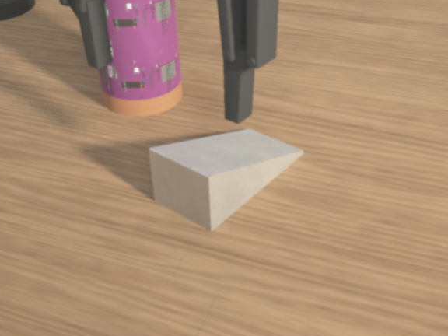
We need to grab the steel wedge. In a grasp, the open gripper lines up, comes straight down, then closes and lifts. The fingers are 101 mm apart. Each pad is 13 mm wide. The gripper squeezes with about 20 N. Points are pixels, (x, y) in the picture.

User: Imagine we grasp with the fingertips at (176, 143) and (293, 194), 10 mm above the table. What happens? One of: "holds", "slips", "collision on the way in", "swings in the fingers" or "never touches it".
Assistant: holds
